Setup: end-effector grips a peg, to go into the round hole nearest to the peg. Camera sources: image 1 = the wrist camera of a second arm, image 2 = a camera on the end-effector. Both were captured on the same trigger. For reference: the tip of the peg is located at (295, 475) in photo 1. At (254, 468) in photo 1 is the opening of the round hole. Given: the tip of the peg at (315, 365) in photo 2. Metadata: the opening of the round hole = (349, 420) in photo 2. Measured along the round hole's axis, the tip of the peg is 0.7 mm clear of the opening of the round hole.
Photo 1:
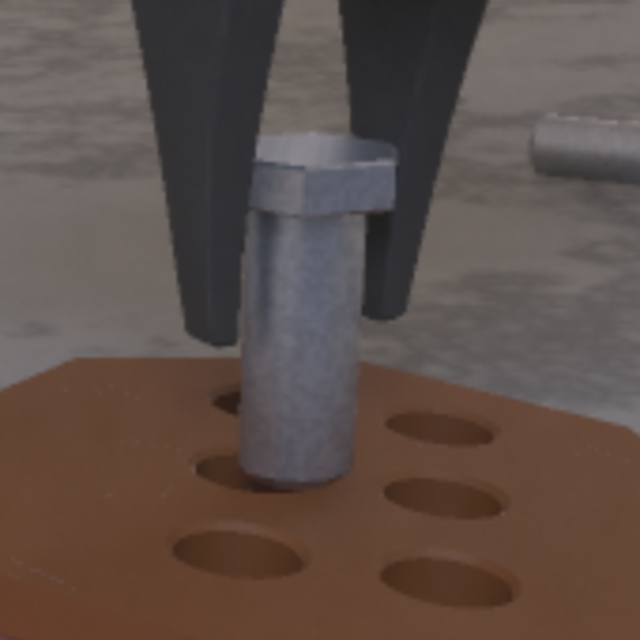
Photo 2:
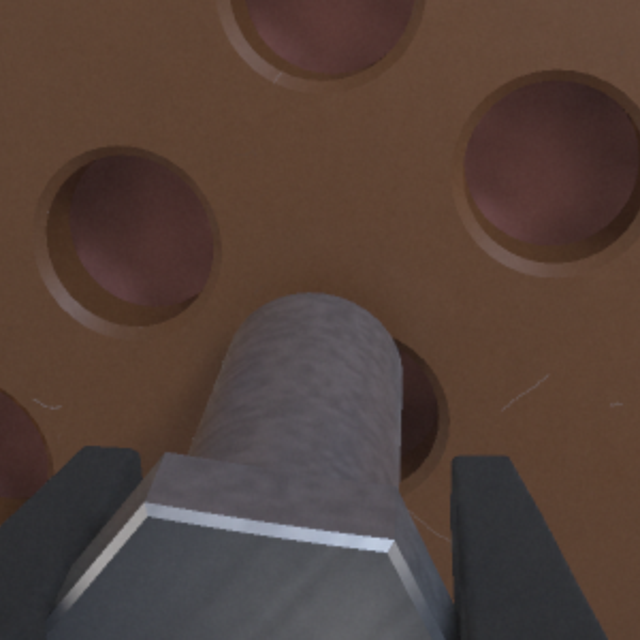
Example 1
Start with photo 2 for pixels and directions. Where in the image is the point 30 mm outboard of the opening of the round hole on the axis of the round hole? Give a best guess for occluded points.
(299, 590)
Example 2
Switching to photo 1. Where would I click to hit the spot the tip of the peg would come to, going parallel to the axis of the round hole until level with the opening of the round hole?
(294, 480)
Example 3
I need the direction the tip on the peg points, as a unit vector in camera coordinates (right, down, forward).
[0.00, 0.93, 0.37]
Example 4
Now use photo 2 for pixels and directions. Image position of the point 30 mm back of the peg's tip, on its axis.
(278, 549)
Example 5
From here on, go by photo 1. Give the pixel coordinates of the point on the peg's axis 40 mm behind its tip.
(307, 183)
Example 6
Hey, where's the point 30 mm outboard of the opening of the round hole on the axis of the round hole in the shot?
(281, 257)
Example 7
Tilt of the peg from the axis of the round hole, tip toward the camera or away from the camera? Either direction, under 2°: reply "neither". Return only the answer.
neither
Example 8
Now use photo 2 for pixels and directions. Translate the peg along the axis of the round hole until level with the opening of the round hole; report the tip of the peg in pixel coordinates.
(316, 363)
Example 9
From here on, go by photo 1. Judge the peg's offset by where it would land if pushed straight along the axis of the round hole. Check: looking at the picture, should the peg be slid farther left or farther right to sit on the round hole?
Farther left
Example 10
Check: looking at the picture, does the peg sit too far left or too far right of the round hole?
Too far right
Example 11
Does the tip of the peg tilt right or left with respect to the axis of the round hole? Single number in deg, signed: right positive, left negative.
5
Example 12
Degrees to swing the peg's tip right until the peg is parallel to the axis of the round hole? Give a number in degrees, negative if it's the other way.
-5
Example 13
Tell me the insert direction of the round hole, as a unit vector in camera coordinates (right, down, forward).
[-0.08, 0.91, 0.40]
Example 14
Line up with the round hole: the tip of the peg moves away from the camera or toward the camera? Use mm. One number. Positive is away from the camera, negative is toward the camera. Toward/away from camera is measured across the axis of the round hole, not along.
3
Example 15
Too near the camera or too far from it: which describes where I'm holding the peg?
Too near the camera.
